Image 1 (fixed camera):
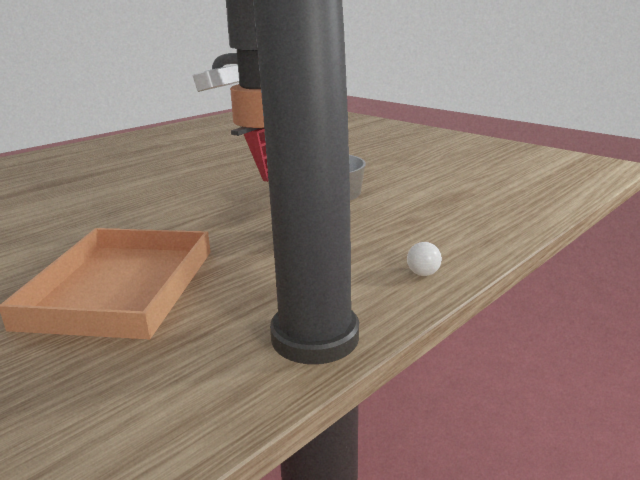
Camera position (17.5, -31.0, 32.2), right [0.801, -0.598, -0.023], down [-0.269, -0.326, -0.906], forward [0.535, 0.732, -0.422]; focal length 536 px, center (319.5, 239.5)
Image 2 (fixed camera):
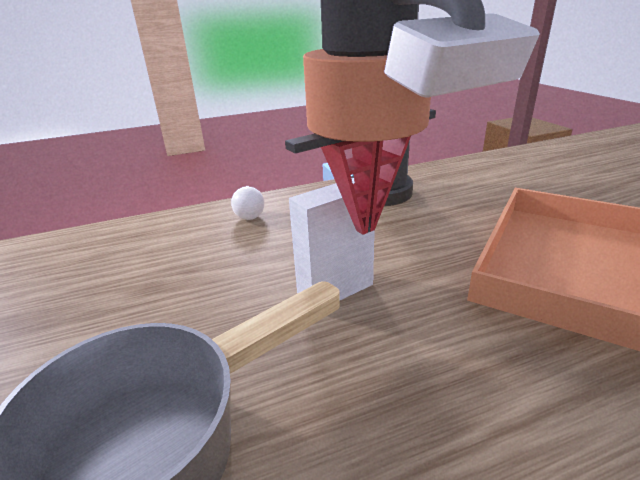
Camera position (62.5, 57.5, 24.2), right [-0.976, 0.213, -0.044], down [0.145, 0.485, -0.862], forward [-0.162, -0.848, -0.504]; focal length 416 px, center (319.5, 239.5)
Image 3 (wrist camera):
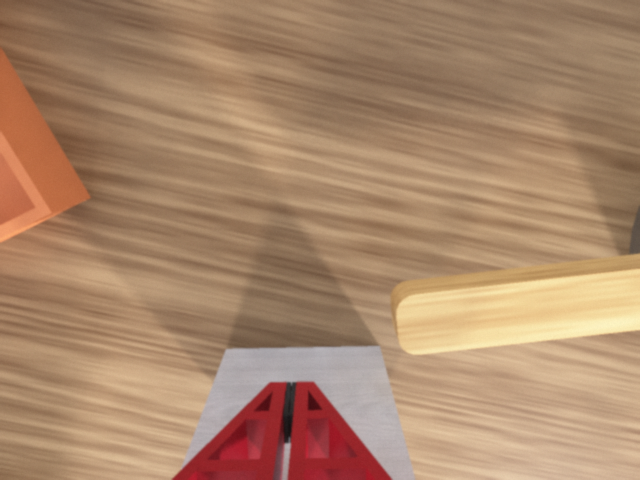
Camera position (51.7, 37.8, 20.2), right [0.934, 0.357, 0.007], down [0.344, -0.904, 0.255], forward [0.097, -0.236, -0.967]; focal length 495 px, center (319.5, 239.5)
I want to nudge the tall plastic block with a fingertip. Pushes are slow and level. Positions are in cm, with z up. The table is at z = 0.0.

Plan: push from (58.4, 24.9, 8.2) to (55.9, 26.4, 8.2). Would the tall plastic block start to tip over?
Yes
